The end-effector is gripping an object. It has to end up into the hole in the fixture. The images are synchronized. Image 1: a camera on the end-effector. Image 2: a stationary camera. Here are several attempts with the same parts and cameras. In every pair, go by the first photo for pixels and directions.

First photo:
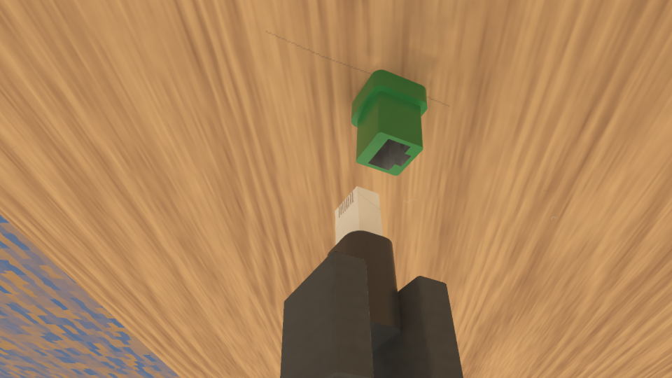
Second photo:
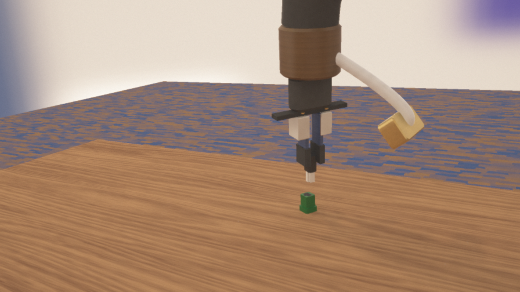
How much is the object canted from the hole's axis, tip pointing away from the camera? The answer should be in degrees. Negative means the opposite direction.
4
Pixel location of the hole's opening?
(388, 155)
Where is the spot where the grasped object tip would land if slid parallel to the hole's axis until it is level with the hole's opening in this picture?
(358, 154)
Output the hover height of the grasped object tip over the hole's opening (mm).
16 mm

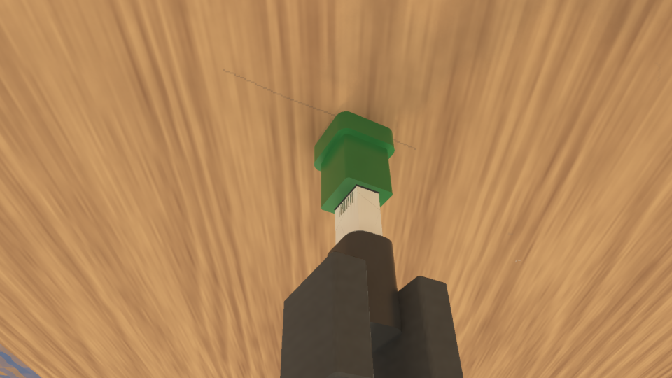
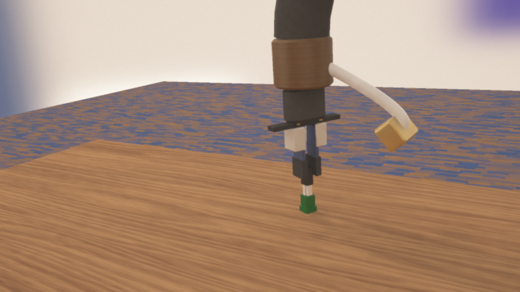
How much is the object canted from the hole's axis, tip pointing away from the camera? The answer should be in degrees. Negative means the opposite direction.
0
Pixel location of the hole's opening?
(356, 201)
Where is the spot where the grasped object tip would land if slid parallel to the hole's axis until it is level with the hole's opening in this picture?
(356, 201)
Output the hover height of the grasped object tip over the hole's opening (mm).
0 mm

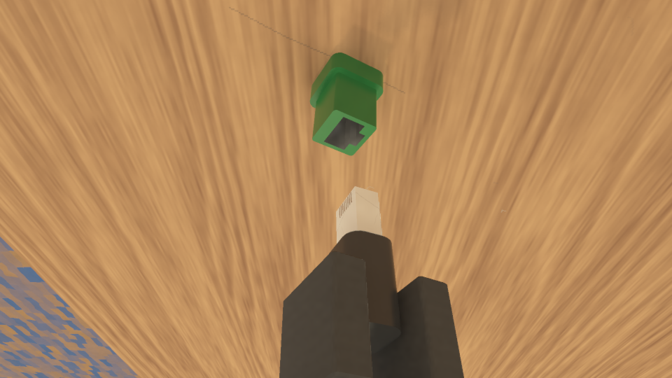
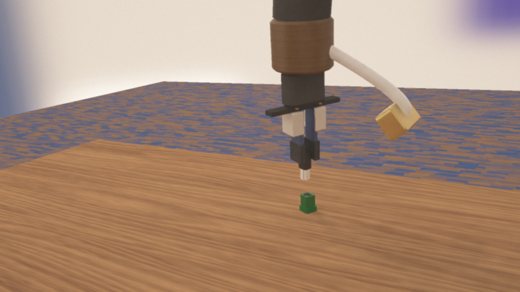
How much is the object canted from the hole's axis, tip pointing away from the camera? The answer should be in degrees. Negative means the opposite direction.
3
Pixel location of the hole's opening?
(343, 134)
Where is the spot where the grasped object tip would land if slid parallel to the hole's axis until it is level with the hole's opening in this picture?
(358, 135)
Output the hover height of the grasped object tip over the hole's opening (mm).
24 mm

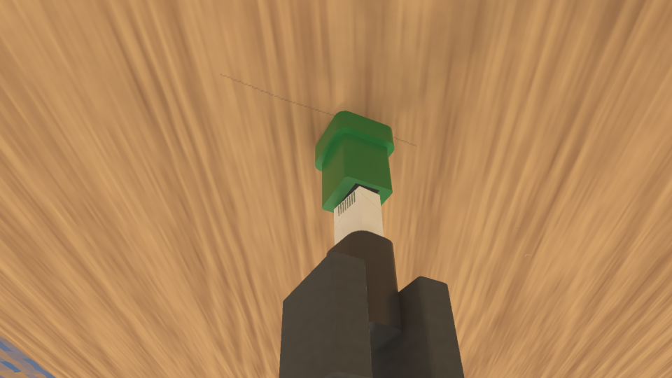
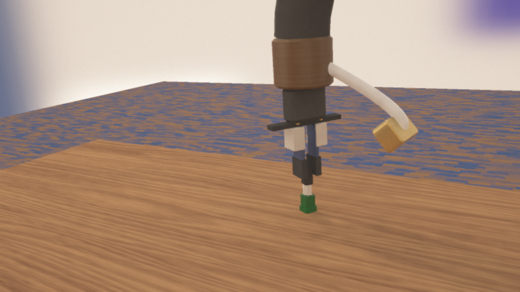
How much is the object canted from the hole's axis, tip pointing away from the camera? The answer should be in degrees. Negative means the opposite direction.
0
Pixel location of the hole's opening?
(356, 200)
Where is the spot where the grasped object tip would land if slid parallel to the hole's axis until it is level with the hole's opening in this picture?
(356, 200)
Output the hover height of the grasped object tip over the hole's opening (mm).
1 mm

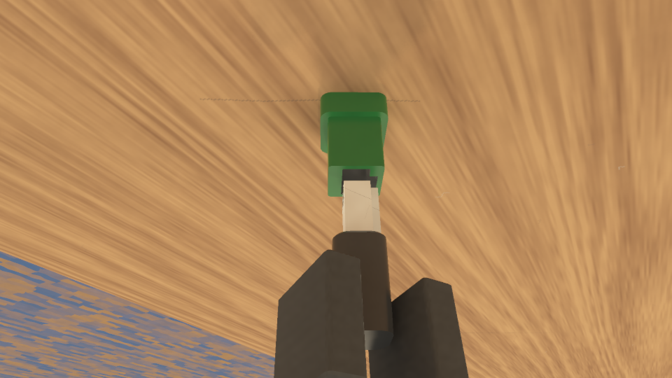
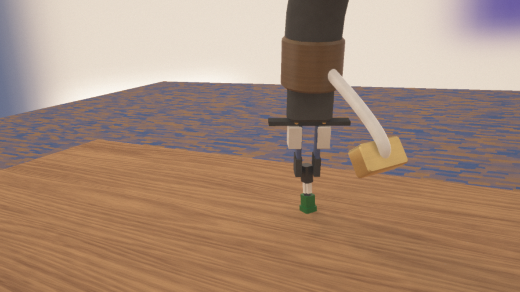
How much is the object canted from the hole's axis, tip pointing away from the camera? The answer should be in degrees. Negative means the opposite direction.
0
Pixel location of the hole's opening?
(355, 182)
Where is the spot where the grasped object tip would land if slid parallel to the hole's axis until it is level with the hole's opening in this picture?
(355, 181)
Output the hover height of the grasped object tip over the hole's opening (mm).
3 mm
